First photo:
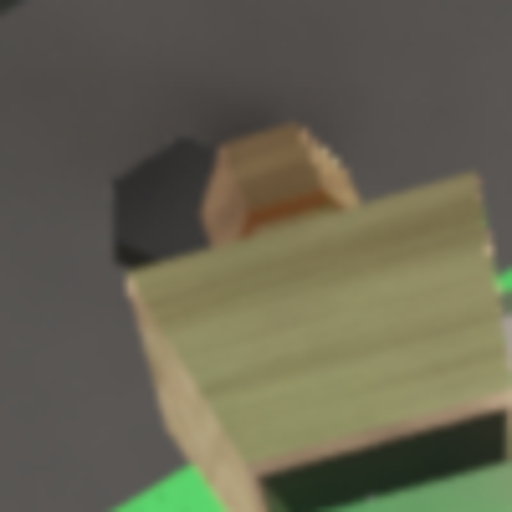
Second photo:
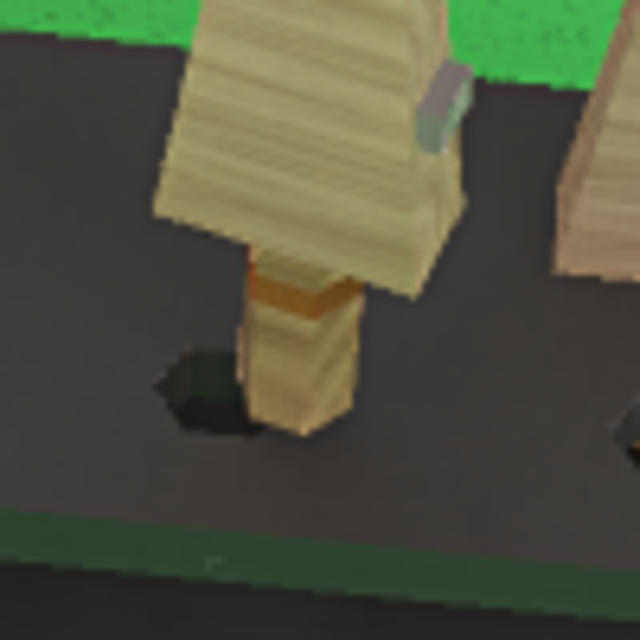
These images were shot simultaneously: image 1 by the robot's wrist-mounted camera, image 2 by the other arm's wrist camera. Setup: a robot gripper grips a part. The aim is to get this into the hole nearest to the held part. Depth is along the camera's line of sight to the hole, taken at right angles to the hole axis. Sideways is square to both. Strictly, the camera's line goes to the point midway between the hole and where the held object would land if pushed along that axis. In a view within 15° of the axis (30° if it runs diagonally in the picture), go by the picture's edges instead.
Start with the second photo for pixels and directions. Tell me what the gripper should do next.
Swing the part's tail end 4° away from the viewer, pivoting on its leading end. Twist it 17° anticlockwise, as seen from its tail end. Move the part 5.4 mm to the left and 1.1 mm away from the viewer. Then push it straight in.
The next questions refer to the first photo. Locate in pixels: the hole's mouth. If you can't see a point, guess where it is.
(187, 217)
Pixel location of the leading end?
(271, 189)
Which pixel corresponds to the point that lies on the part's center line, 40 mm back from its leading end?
(380, 457)
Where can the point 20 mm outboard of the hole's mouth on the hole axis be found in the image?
(217, 317)
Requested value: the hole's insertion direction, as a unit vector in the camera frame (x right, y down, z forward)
[0.04, -0.46, 0.89]
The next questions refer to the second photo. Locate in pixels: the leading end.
(294, 391)
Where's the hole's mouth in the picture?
(223, 390)
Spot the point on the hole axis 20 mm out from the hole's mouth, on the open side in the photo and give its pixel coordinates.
(238, 186)
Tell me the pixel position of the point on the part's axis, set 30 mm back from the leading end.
(317, 94)
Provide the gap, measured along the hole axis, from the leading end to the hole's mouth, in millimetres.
1.6 mm
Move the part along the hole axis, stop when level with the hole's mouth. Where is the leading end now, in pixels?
(293, 406)
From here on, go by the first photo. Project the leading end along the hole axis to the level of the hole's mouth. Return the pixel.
(268, 183)
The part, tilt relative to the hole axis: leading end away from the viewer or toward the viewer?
toward
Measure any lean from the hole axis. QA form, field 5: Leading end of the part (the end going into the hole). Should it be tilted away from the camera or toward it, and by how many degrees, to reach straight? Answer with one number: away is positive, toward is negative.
4°
